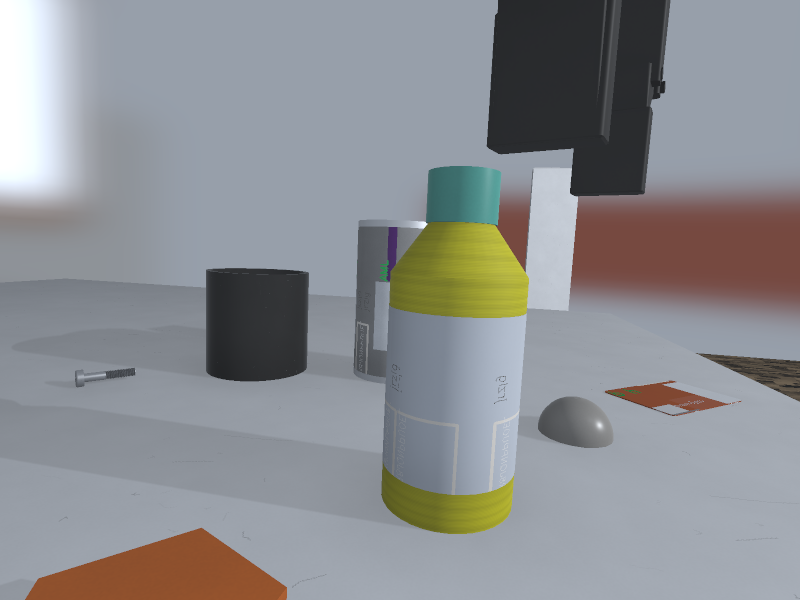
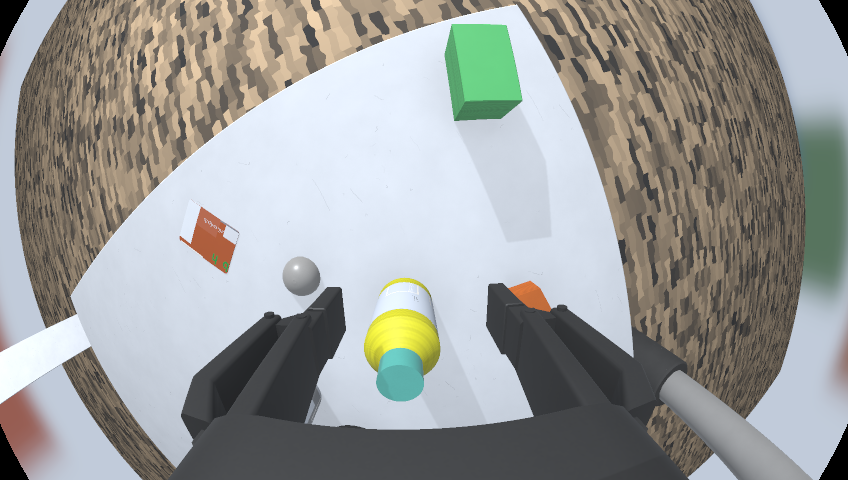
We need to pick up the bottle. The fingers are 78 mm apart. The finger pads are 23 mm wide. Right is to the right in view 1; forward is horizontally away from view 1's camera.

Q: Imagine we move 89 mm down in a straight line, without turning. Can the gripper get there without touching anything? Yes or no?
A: Yes
